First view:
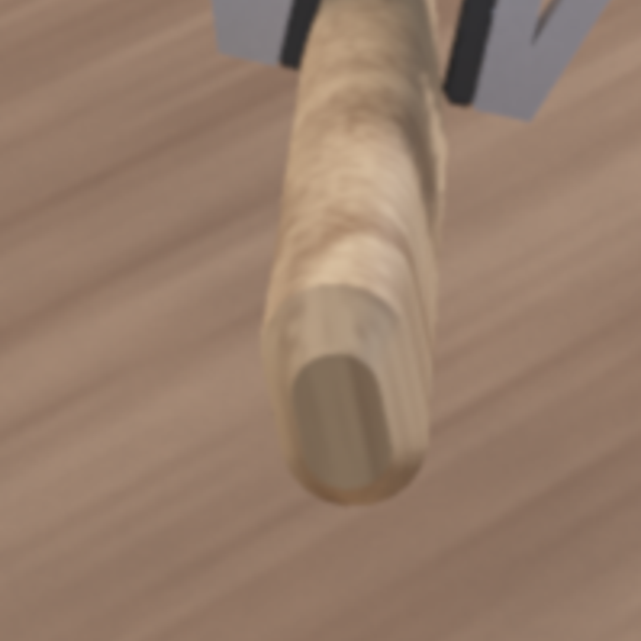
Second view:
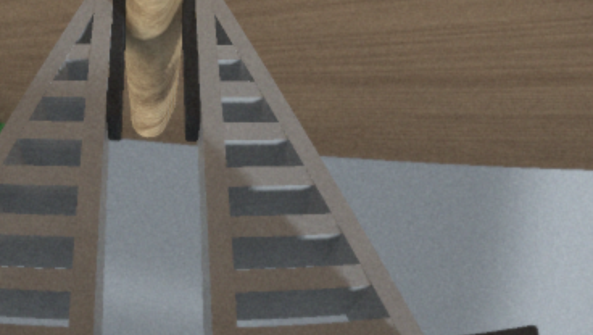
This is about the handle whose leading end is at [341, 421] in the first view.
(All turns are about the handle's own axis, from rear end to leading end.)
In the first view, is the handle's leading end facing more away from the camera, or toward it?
Toward
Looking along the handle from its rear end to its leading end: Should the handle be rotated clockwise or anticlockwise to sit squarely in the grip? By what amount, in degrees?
24 degrees anticlockwise
